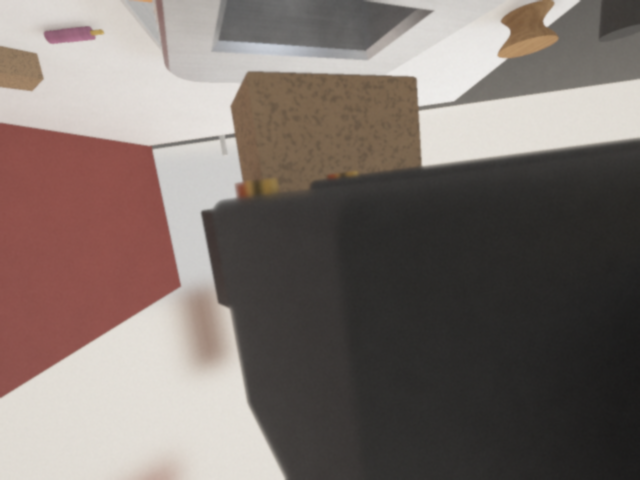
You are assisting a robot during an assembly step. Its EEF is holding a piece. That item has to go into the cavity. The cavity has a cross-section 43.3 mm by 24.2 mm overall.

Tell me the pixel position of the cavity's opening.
[317, 32]

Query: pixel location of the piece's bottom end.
[320, 89]

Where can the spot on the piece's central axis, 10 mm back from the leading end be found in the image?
[325, 131]

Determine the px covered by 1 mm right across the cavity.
4.2

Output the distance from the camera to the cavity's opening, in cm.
8.9 cm

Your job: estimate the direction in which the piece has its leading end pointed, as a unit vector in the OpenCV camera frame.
[-0.12, -0.98, -0.18]

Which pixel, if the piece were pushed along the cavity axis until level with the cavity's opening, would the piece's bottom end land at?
[314, 32]

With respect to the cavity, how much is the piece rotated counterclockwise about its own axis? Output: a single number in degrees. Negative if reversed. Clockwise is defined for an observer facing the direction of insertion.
0

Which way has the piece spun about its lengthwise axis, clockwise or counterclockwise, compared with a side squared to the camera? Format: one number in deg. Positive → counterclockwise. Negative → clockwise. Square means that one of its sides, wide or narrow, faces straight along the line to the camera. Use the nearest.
-26

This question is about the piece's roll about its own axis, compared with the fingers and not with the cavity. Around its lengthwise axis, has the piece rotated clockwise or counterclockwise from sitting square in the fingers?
Counterclockwise
